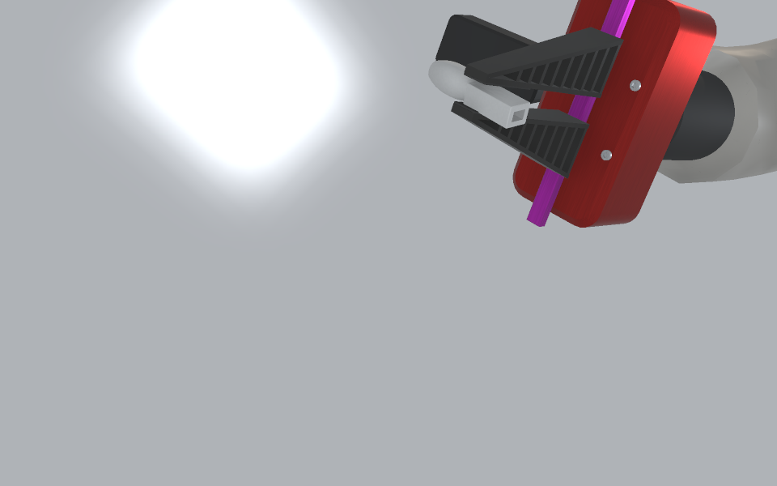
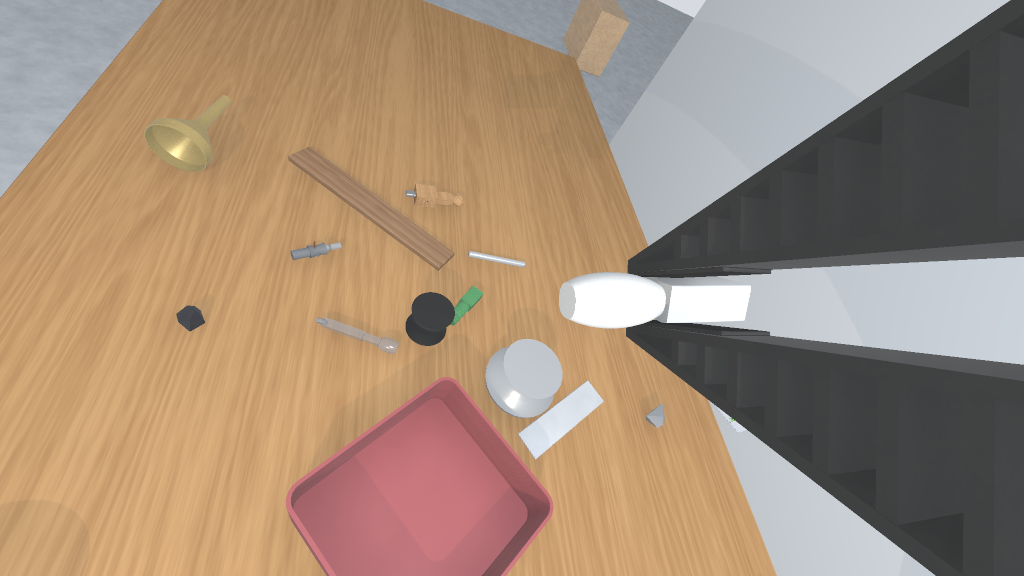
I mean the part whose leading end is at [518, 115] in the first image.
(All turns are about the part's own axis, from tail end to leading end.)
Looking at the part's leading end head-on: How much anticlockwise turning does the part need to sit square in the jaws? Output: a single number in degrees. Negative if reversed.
-13.6
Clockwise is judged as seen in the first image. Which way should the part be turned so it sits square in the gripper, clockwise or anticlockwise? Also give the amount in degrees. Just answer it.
clockwise, 13.6 degrees
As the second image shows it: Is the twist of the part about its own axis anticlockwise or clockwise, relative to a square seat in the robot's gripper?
clockwise
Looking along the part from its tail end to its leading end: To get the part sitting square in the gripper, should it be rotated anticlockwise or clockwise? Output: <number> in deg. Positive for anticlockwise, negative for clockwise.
13.6
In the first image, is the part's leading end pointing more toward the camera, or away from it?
toward
